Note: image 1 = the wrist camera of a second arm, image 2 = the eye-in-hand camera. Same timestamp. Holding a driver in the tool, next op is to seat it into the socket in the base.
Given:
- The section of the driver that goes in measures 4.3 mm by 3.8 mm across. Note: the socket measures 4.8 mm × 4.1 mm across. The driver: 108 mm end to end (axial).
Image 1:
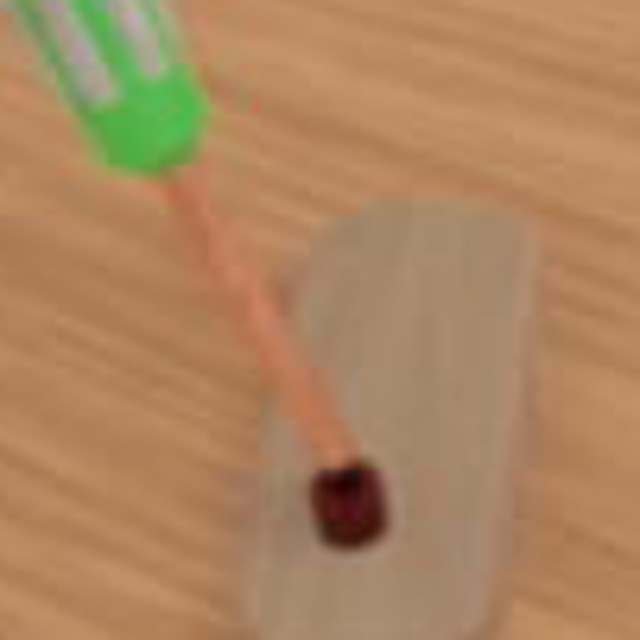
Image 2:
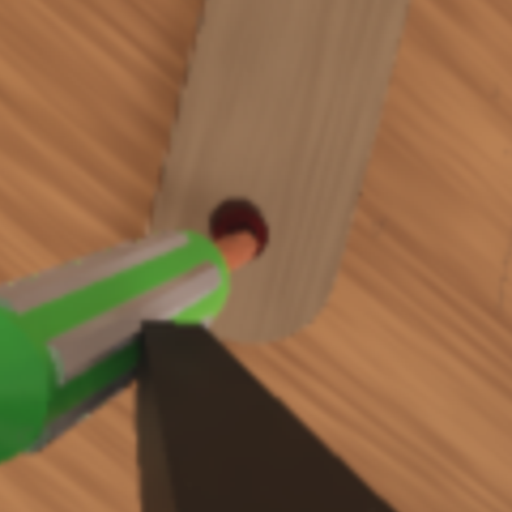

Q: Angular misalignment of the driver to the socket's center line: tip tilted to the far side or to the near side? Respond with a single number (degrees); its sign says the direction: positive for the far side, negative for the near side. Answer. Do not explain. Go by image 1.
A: -14
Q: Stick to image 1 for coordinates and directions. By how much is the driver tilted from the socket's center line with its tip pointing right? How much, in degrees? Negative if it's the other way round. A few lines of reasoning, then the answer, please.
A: Tip at (338, 458)
50 mm back along its center line: (109, 50)
If it were straight, that would be at (262, 65)
The difference has a component of 152.2 px left
At about 11.23 px/mm, that's 152.2 / 11.23 = 13.6 mm
Its tail end leans asin(13.6 / 50) = 16° that way, so its tip points right
Final answer: 16
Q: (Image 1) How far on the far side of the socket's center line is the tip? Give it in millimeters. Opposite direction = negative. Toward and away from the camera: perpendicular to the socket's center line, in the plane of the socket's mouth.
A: 0.0
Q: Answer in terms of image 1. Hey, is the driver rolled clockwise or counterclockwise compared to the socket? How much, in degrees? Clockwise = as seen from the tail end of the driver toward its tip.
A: Unclear from this view: somewhere between 11° clockwise and 24° counterclockwise. I'd look again from closer, or from another side.
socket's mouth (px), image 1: (344, 483)
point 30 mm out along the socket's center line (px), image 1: (302, 269)
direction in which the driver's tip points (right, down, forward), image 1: [0.33, 0.75, 0.57]
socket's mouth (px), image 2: (240, 237)
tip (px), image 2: (243, 245)
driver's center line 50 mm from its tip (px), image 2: (158, 290)
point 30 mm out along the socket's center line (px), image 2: (267, 312)
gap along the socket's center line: 3.9 mm
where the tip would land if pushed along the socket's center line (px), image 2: (240, 237)
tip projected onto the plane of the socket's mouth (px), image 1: (343, 483)
